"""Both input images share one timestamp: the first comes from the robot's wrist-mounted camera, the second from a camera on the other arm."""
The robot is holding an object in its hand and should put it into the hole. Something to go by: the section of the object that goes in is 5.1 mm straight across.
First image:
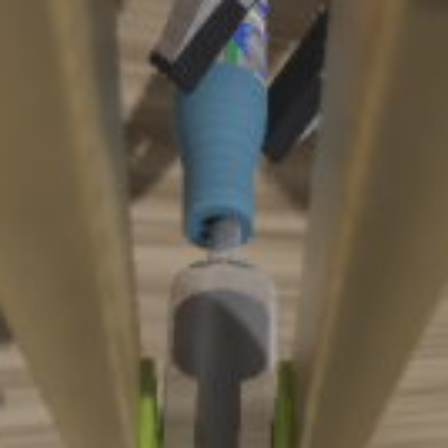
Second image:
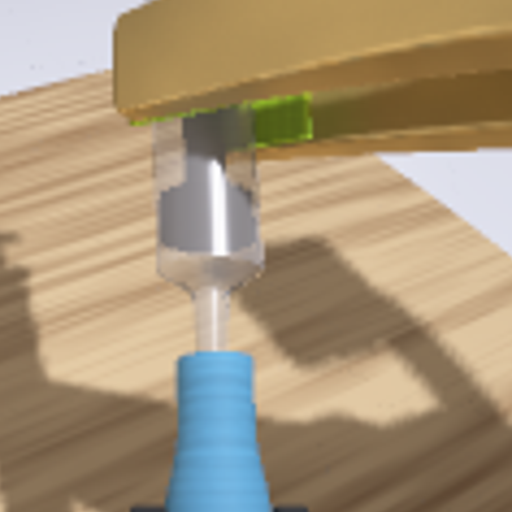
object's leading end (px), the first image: (225,229)
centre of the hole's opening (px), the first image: (218,229)
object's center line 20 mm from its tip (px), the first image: (220,347)
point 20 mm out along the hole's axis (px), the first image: (216,347)
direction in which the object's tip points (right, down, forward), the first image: [0.04, -0.88, 0.48]
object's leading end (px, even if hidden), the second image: (211,354)
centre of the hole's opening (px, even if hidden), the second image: (214,357)
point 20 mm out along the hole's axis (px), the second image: (207,210)
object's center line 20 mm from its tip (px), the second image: (207,208)
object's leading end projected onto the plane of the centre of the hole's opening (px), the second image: (211,355)
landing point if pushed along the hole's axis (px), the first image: (225,228)
